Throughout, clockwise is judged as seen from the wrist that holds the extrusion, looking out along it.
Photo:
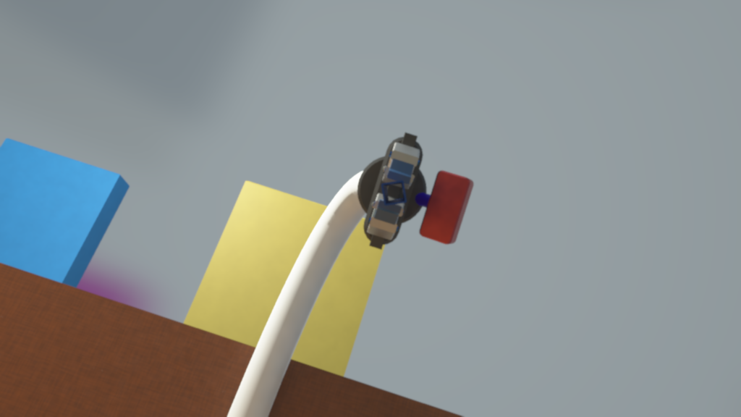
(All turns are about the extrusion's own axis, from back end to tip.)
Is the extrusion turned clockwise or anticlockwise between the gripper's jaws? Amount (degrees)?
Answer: Clockwise, 26 deg
